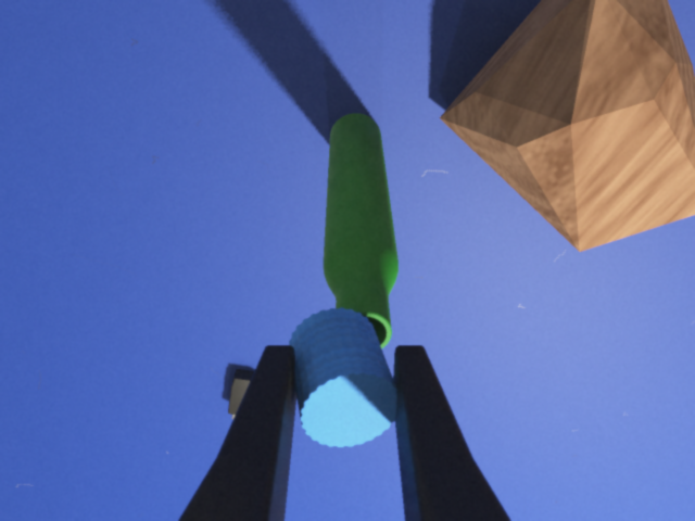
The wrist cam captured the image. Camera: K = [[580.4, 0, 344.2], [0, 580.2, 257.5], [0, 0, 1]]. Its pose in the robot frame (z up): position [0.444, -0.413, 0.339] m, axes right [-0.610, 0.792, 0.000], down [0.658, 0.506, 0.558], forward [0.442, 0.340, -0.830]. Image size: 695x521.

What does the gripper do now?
Tilt the held cap's rear end 11° to the left and 2° further from the camera, pivoting on its leading end. Shift the held cap 7 mm to the right and 2 mm further from the camera. Then slide it straight on.

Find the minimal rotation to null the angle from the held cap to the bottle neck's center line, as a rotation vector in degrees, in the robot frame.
[7, 9, 0]

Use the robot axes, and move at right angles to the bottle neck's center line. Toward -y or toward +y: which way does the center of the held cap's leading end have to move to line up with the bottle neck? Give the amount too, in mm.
+y, 6 mm

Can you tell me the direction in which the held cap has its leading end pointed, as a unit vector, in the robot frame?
[0.15, -0.13, -0.98]

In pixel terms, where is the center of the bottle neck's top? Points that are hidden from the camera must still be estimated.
(363, 334)

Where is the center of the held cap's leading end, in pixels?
(332, 343)

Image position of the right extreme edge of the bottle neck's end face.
(391, 333)

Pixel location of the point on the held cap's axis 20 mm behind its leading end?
(350, 410)

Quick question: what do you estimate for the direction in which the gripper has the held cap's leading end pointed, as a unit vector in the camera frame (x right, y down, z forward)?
[-0.19, -0.51, 0.84]

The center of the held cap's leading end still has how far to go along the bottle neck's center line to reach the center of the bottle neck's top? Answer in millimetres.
5 mm

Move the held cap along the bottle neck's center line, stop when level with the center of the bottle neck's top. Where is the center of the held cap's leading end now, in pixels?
(332, 329)

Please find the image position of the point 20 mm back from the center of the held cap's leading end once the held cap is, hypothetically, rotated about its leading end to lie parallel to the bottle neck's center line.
(330, 415)
